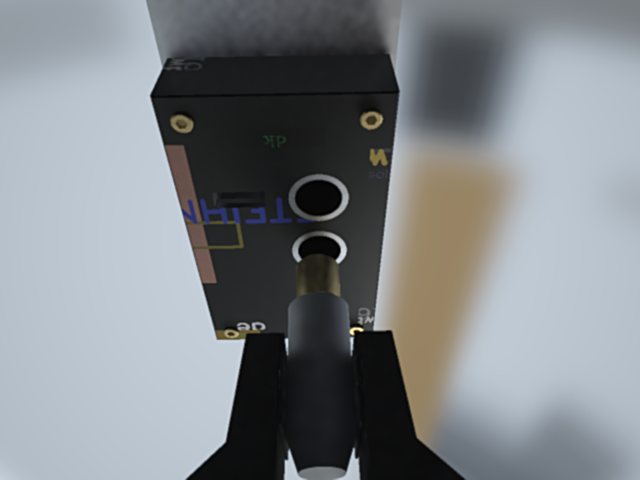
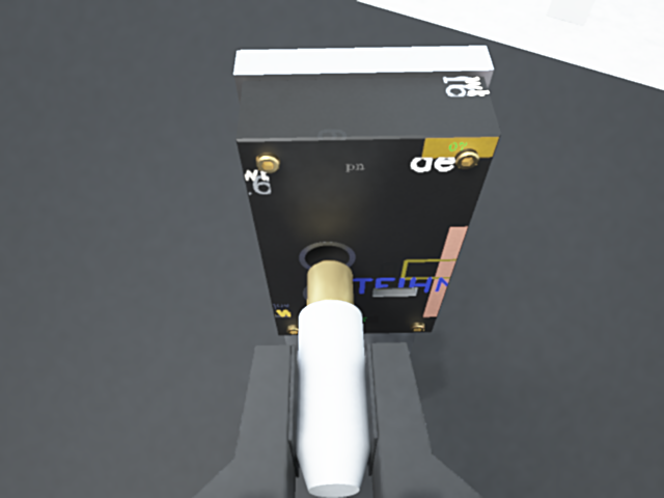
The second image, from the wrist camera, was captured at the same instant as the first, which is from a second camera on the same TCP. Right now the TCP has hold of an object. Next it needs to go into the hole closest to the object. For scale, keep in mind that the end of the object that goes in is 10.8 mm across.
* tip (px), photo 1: (317, 262)
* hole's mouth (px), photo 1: (319, 250)
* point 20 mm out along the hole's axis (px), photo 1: (320, 312)
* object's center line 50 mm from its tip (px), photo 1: (322, 469)
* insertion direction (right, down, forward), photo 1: [-0.02, -0.70, 0.71]
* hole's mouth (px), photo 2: (327, 258)
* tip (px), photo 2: (329, 269)
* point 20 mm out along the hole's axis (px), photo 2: (328, 330)
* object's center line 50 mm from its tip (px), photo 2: (333, 485)
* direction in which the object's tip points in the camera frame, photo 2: [-0.02, -0.77, 0.64]
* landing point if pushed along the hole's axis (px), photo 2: (329, 256)
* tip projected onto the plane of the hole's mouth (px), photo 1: (317, 252)

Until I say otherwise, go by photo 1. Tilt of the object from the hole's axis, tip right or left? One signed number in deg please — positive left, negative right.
0

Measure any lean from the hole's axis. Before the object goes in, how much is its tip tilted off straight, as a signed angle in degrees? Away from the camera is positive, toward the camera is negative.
-5°

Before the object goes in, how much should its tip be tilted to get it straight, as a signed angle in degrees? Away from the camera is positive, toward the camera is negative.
+5°

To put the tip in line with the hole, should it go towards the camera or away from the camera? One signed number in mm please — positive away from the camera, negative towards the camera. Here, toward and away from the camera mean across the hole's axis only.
-1

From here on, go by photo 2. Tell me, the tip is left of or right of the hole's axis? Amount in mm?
right, 1 mm
